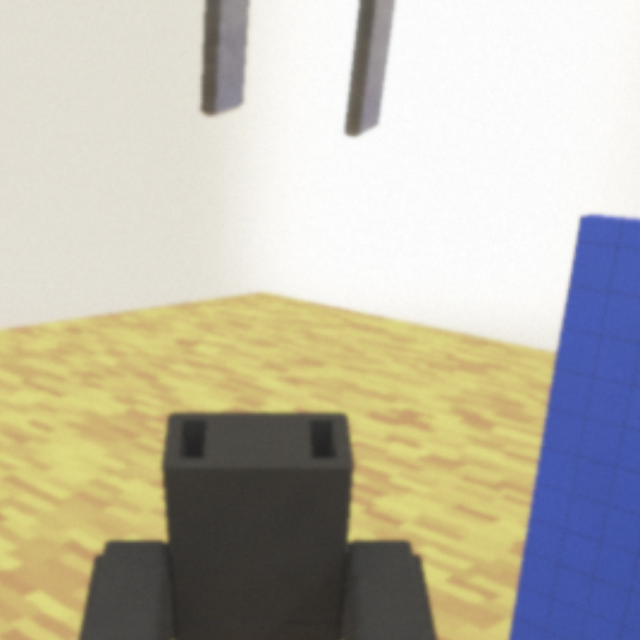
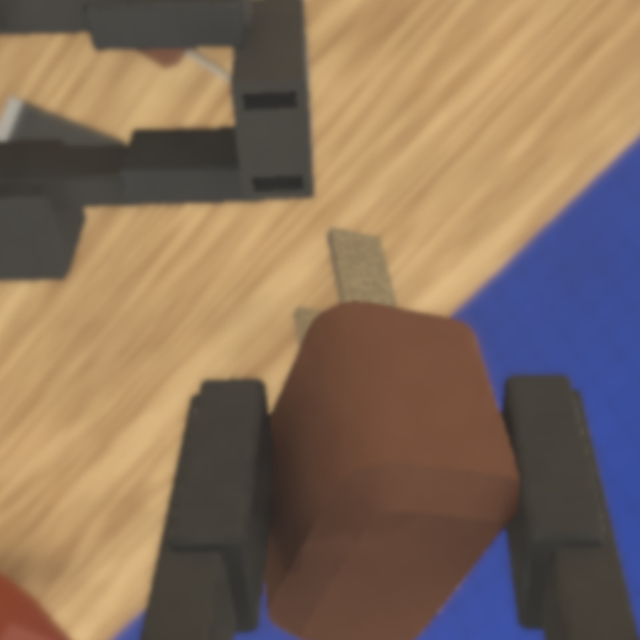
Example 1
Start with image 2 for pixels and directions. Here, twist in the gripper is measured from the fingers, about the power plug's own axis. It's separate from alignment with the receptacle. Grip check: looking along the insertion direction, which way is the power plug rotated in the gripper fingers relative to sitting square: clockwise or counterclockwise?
Clockwise
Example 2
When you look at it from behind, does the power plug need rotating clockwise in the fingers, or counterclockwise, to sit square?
counterclockwise
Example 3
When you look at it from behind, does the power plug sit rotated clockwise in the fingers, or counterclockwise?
clockwise
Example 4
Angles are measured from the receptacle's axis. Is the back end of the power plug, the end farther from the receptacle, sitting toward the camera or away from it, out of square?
Away from it
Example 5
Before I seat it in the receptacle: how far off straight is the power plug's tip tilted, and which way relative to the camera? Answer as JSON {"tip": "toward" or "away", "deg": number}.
{"tip": "toward", "deg": 4}
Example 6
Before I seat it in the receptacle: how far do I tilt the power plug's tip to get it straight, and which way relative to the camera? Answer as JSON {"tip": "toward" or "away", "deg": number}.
{"tip": "away", "deg": 4}
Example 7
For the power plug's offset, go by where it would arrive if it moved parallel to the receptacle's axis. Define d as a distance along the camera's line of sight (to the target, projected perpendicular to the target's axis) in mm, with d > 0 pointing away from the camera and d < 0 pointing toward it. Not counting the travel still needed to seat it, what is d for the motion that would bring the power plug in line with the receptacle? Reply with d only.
-2.4
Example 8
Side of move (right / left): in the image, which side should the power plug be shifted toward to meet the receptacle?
Left
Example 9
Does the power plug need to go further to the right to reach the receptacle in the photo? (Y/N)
N
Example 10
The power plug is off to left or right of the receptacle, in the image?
Right
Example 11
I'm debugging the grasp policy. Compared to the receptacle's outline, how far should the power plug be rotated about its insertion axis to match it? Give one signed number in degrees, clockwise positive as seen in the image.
-22°
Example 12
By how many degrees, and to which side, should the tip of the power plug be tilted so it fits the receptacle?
5° to the right
